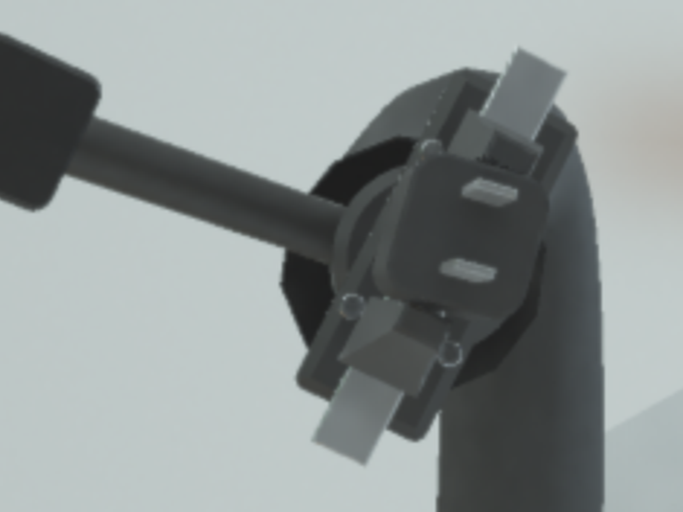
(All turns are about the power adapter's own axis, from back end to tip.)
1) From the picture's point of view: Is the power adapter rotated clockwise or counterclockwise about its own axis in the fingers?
counterclockwise
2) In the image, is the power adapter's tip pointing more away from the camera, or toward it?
toward
